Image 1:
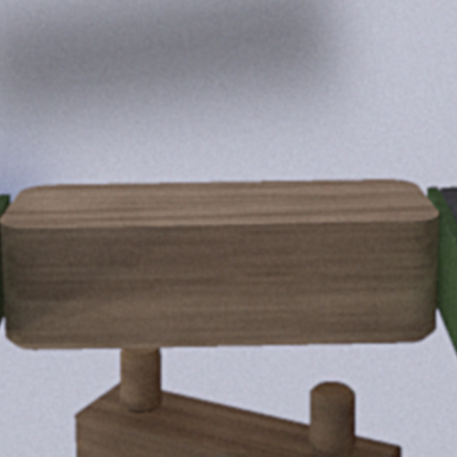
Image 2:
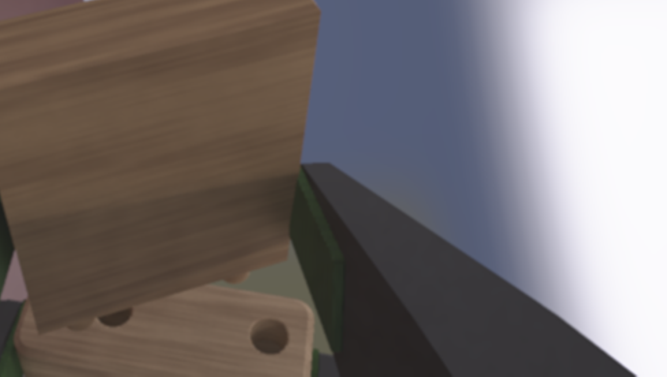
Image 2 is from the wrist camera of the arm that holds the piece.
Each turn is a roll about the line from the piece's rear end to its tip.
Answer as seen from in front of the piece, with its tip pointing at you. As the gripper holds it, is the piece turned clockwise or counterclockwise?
clockwise
